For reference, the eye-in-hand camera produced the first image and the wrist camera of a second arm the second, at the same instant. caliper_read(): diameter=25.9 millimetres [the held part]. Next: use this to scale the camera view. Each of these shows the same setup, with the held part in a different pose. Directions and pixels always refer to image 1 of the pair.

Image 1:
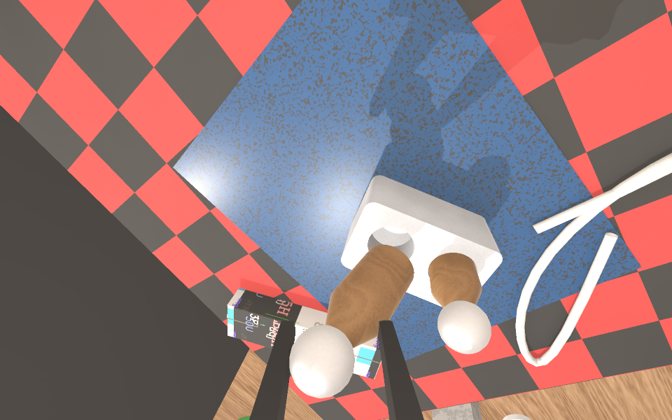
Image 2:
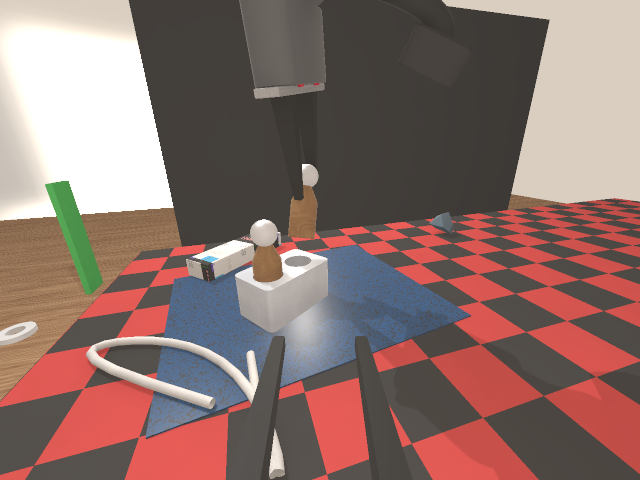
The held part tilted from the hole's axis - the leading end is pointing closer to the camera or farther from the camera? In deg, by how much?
0°
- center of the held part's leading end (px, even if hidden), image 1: [389, 266]
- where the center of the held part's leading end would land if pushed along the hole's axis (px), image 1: [391, 239]

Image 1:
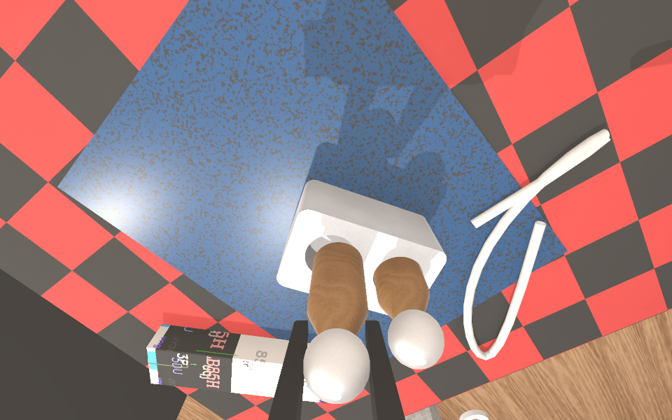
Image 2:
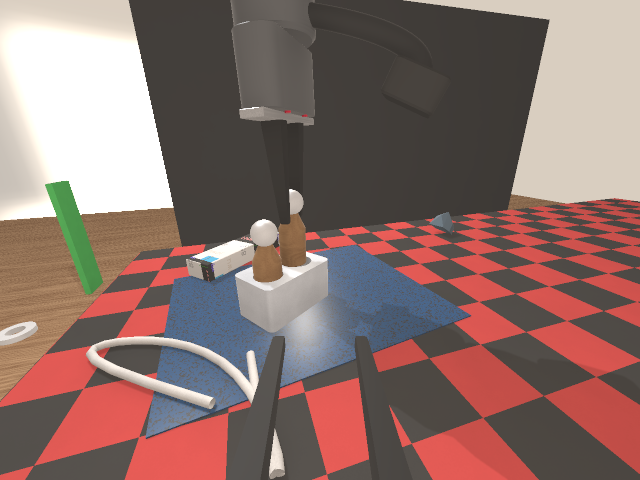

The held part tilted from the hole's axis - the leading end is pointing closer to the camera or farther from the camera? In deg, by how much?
farther, 1°
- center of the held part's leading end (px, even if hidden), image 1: [338, 262]
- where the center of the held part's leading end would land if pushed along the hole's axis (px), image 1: [338, 262]
